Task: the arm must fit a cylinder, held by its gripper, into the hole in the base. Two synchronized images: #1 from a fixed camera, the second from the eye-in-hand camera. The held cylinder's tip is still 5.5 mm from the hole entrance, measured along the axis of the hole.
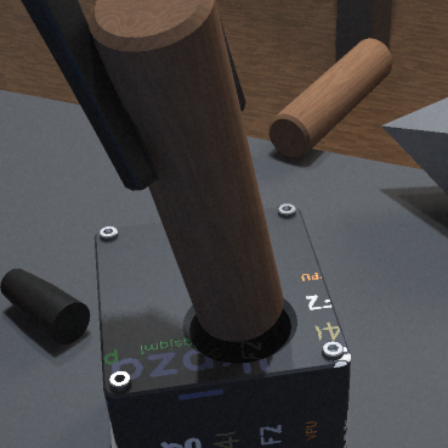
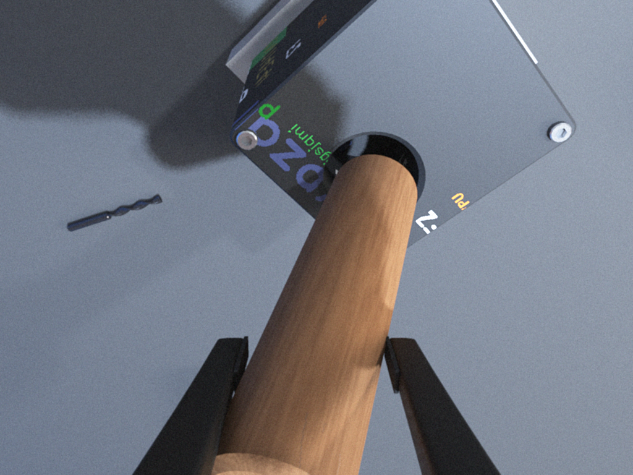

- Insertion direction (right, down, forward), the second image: [0.00, -0.58, 0.82]
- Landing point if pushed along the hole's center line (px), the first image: (241, 321)
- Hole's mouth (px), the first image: (239, 323)
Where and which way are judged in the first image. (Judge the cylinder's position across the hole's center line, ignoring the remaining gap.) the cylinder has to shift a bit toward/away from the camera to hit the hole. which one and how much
toward, 0.8 mm
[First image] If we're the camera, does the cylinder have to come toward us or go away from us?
toward us
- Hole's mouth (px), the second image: (371, 181)
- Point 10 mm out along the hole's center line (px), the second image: (373, 196)
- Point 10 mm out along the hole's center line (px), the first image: (238, 299)
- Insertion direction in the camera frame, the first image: [0.04, 0.71, 0.71]
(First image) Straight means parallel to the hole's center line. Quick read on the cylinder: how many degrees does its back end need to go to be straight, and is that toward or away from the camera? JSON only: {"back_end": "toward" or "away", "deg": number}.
{"back_end": "away", "deg": 12}
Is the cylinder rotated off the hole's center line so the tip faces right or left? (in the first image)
Right
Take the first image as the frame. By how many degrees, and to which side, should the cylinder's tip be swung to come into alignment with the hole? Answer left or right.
8 degrees, left
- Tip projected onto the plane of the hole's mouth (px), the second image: (374, 181)
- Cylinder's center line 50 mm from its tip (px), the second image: (343, 284)
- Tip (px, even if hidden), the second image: (375, 189)
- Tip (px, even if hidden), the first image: (241, 308)
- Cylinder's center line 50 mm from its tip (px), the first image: (208, 201)
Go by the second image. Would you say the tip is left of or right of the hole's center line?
Right
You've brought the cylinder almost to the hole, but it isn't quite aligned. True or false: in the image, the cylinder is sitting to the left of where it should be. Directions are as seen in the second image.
False
